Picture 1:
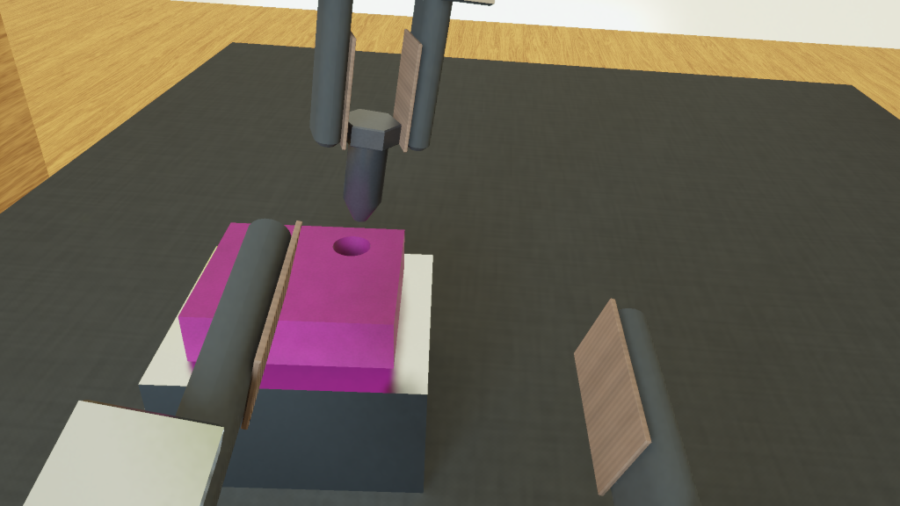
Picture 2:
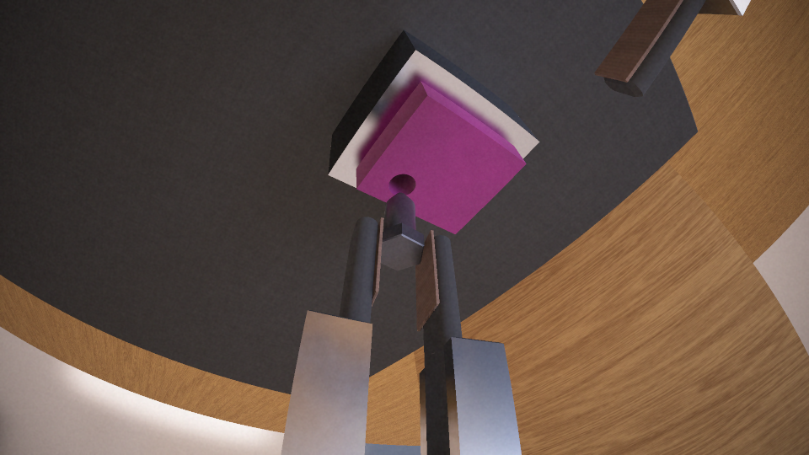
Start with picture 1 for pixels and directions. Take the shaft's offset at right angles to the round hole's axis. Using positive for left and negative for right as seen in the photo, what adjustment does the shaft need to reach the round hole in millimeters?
+3.5 mm

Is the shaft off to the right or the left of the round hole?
It's off to the right.

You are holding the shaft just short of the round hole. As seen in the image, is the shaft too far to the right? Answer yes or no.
Yes

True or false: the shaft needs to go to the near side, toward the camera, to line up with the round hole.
False

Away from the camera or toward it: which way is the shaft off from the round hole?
toward

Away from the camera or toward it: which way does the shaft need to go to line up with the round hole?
away

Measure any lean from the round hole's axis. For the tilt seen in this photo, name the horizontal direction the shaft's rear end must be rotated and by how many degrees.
Left, 7°

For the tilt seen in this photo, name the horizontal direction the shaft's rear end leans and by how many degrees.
Right, 7°

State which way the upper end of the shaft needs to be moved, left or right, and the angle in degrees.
Left, 7 degrees
